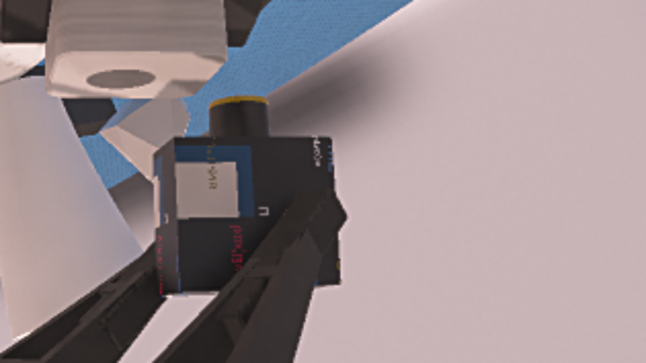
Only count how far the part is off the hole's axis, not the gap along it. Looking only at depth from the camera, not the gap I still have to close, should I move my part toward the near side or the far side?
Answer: Toward the near side.

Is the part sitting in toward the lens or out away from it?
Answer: out

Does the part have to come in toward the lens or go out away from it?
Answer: in

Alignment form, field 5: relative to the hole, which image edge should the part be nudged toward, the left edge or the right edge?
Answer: Left edge
